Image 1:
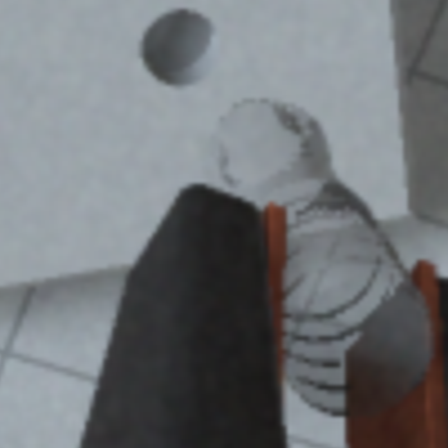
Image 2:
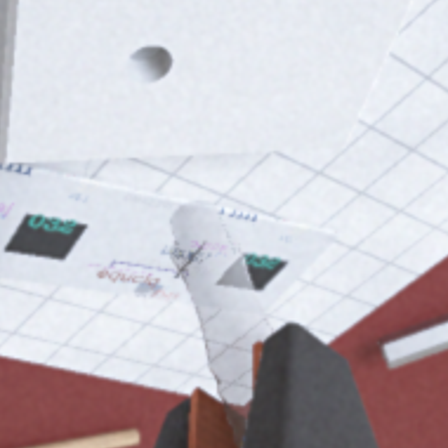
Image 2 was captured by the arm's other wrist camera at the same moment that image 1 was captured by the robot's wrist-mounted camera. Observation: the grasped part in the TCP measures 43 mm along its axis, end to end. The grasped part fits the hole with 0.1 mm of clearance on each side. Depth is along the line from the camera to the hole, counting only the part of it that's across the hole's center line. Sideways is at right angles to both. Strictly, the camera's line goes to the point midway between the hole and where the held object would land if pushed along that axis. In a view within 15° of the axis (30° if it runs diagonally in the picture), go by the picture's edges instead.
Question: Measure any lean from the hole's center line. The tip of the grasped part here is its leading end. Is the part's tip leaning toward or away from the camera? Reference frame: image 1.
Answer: It's leaning away from the camera.

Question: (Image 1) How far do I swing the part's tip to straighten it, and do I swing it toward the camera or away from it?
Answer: 2°, toward the camera

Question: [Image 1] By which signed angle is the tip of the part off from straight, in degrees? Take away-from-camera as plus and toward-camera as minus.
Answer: +2°

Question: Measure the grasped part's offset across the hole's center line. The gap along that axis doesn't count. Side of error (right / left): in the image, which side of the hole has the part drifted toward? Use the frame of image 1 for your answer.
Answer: Right
